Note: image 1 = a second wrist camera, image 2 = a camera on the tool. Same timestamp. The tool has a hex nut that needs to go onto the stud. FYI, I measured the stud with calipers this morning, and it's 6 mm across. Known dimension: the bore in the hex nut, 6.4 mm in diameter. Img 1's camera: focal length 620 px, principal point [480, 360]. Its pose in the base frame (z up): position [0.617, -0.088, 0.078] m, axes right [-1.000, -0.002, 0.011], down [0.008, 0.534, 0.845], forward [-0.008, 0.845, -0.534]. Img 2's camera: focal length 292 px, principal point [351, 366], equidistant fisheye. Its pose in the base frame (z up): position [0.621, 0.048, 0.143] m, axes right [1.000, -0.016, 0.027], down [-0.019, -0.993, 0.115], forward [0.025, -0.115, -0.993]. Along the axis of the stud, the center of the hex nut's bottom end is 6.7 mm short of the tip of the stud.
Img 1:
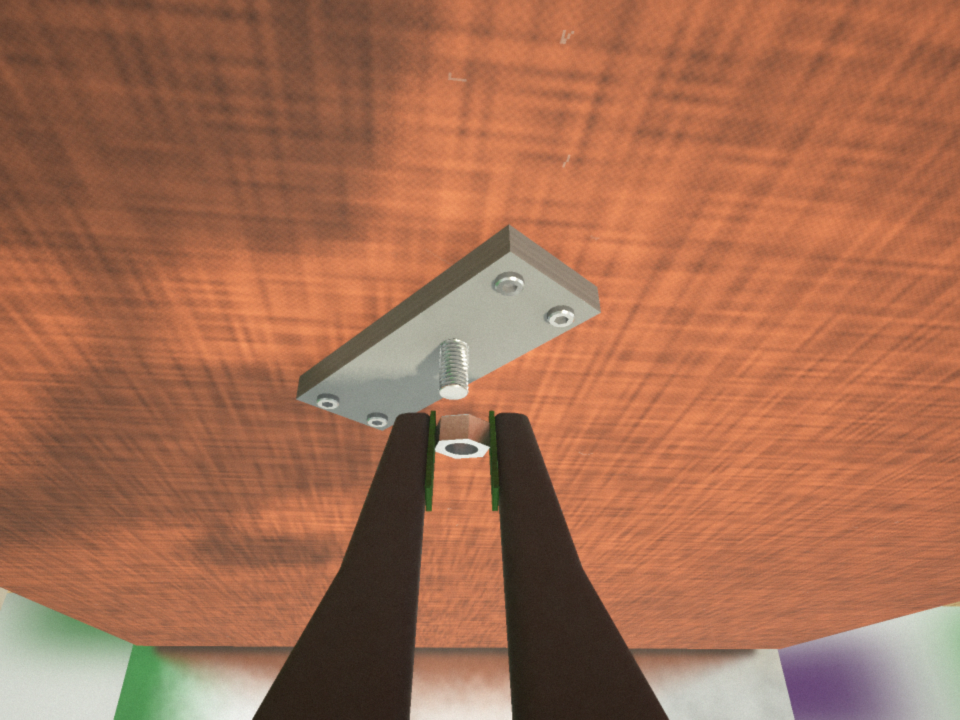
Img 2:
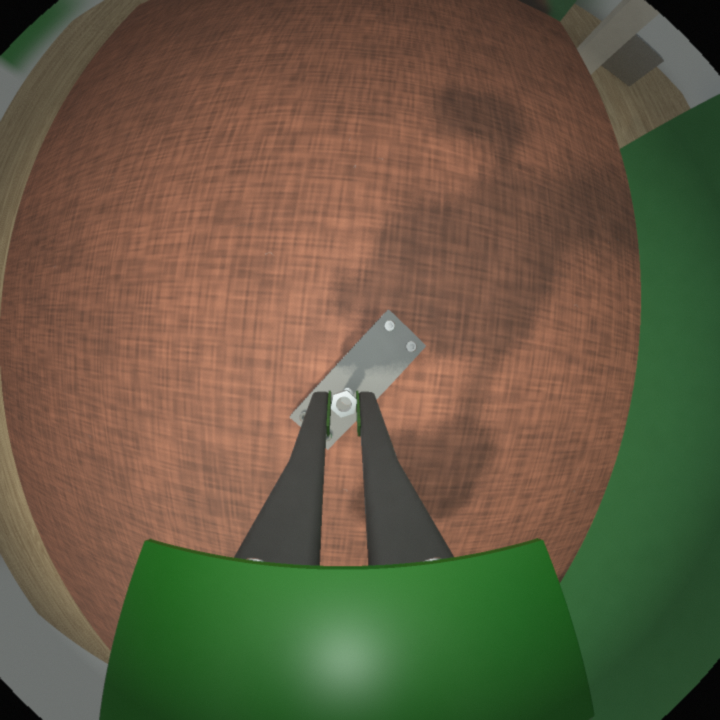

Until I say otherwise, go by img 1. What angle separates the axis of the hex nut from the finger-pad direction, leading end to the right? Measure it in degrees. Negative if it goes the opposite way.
3
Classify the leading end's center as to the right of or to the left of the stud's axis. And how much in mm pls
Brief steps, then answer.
Leading end at [463, 424], stud at [453, 393]
Gap along the axis ≈ 6.7 mm
Pushed straight on, it lands at [463, 393]
Its miss has a component of 9.6 px to the right
Scale that way ≈ 5.04 px/mm
Offset = 9.6 / 5.04 = 1.9 mm
Final answer: right, 1.9 mm
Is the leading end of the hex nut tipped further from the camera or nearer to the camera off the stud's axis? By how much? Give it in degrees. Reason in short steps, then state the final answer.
If it were straight, the hex nut would be seen about 64° from end-on
It's seen about 67° from end-on
Its tail end leans 67 - 64 = 3° further from the camera, so its leading end points nearer to the camera
Final answer: nearer, 3°
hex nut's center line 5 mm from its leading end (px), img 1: [461, 448]
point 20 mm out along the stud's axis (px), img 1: [452, 489]
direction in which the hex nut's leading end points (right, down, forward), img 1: [0.04, -0.88, 0.48]
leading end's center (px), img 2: [343, 402]
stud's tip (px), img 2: [347, 399]
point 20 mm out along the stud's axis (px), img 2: [348, 410]
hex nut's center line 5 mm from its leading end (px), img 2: [343, 404]
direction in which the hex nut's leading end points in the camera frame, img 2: [-0.08, -0.05, 1.00]
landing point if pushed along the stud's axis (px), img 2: [343, 398]
